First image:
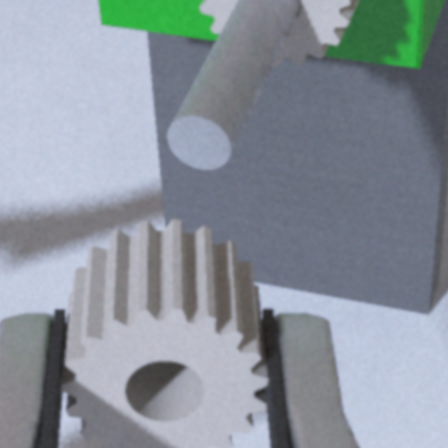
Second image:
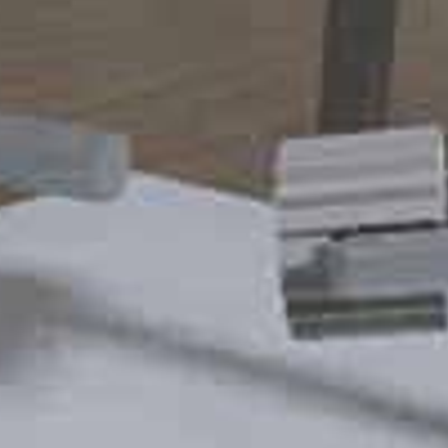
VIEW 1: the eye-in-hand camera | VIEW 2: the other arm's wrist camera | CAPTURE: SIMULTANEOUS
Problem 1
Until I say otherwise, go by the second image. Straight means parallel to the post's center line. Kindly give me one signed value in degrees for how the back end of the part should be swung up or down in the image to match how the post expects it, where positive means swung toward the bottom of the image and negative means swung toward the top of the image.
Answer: +14°
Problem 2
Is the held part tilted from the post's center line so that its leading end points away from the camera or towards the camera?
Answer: Towards
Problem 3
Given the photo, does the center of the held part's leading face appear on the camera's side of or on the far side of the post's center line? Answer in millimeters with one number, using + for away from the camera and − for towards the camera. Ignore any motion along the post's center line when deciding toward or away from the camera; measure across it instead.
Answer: 4.5
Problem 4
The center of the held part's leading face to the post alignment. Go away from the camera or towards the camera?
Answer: Towards
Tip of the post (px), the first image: (199, 143)
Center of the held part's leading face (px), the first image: (164, 298)
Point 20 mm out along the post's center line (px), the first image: (148, 242)
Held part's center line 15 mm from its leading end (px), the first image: (164, 375)
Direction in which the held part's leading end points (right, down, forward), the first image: [0.01, -0.60, 0.80]
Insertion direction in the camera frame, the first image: [0.34, -0.68, 0.65]
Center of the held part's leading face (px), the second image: (289, 242)
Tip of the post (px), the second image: (113, 168)
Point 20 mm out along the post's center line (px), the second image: (260, 192)
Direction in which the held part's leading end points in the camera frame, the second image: [-0.96, 0.04, 0.29]
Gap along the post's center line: 22.8 mm
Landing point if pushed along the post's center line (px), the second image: (123, 213)
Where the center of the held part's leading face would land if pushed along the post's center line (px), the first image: (219, 183)
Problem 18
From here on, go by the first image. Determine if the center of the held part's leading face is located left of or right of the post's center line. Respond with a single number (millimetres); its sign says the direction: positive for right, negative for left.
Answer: 4.8
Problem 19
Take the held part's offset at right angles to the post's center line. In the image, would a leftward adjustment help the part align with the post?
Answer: Yes
